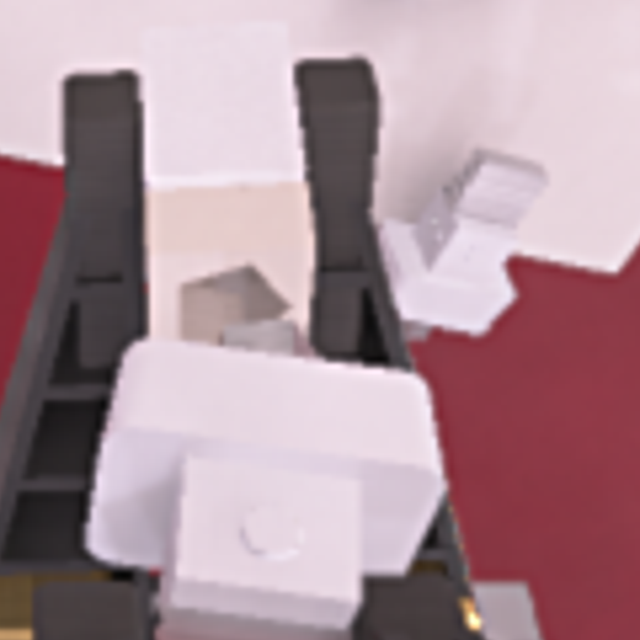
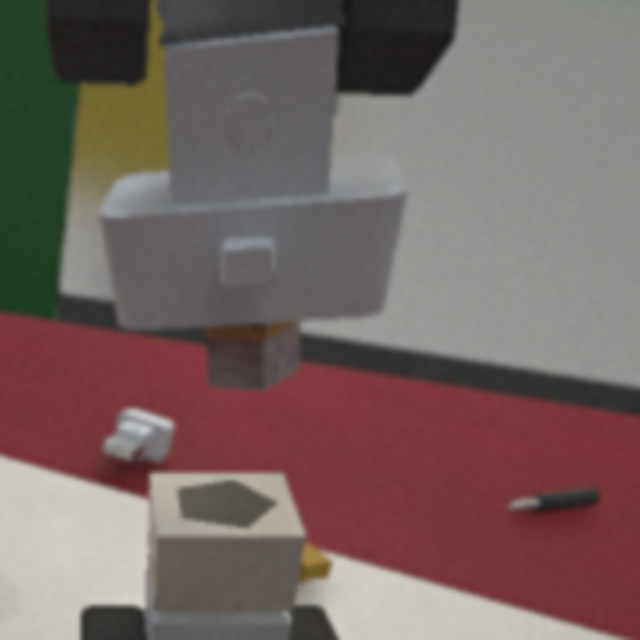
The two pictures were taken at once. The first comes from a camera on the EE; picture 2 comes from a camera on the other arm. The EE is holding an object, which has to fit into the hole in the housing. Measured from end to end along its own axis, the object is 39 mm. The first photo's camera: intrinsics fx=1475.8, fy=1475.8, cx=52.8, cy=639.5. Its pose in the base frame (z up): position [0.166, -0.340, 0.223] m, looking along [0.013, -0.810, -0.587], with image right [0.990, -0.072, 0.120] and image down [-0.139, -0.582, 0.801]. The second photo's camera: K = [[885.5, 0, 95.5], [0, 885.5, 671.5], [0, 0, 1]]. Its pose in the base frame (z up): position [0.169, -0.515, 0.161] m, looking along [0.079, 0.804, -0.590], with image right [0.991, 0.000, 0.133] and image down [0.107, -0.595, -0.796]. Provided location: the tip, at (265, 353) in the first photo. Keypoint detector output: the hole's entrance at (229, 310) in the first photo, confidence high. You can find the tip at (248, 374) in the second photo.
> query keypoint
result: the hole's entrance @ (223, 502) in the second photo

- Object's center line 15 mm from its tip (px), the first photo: (258, 496)
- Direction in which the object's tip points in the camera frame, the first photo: [0.11, -0.84, 0.53]
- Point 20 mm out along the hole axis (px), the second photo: (243, 299)
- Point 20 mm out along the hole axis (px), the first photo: (242, 480)
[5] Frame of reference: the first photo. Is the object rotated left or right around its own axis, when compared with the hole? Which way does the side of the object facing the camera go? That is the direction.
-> Right
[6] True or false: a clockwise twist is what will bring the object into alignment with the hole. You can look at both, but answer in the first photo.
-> False
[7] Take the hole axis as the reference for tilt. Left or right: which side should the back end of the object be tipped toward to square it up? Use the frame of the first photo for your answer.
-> Right
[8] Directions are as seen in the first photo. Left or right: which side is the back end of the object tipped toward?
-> Left
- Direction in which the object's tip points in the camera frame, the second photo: [0.10, 0.77, 0.63]
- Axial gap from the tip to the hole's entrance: 11.2 mm
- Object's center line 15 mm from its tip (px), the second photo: (249, 209)
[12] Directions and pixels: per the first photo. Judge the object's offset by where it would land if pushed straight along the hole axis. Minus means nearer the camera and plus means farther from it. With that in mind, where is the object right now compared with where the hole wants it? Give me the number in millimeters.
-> -5.5 mm
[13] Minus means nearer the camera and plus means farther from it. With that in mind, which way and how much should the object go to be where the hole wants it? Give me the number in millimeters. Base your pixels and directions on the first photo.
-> +5.5 mm
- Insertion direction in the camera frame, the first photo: [0.01, -0.83, 0.56]
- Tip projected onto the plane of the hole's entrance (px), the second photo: (237, 477)
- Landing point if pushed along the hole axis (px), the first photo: (256, 260)
